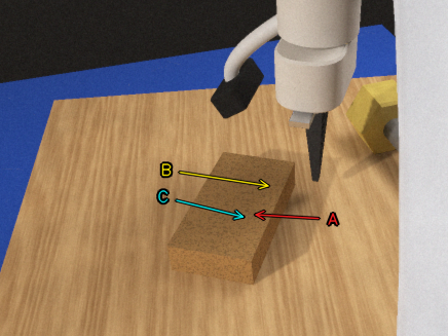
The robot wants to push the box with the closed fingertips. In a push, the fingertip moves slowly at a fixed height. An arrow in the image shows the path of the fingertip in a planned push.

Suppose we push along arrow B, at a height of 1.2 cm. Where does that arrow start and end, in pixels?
From [179, 172] to [267, 185]

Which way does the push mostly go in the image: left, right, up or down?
right

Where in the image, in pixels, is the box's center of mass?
[237, 212]

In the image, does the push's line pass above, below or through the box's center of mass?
Above it

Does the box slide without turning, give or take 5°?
No
